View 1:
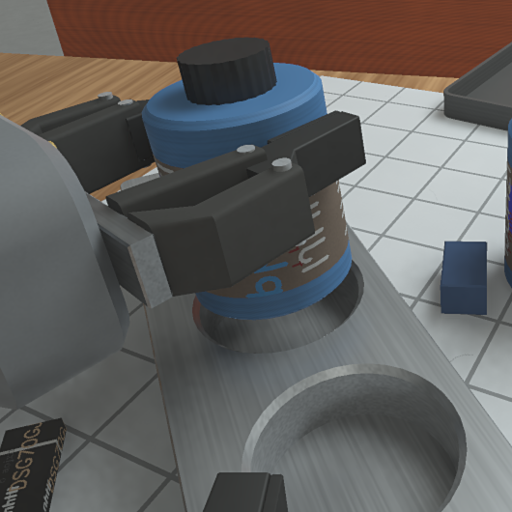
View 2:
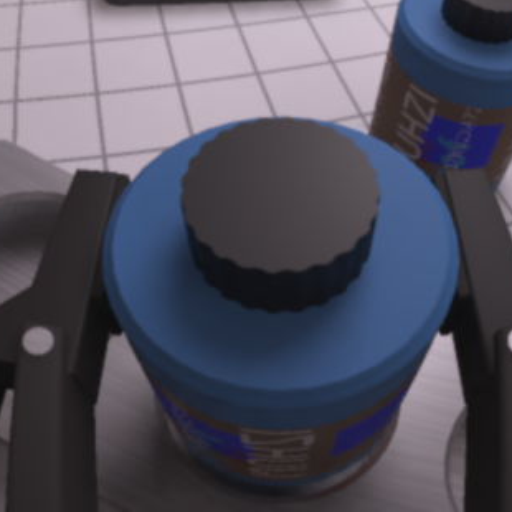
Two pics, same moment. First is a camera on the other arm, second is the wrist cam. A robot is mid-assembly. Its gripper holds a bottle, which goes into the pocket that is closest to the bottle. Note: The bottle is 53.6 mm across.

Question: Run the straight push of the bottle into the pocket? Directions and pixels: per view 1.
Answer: Not yet. Swing the bottle's rear end 2 degrees right and 4 degrees toward the camera, pivoting on its lower end. Then push it straight in.
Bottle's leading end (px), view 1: (275, 273)
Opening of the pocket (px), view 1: (279, 291)
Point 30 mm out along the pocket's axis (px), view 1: (266, 220)
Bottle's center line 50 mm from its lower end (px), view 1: (244, 141)
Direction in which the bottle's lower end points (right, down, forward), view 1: [0.10, 0.89, 0.45]
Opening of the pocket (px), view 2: (278, 391)
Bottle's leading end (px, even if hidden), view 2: (281, 382)
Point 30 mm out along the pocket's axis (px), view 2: (289, 348)
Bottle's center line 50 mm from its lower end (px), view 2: (280, 288)
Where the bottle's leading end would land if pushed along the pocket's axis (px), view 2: (278, 392)
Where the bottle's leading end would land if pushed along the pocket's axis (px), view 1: (279, 292)
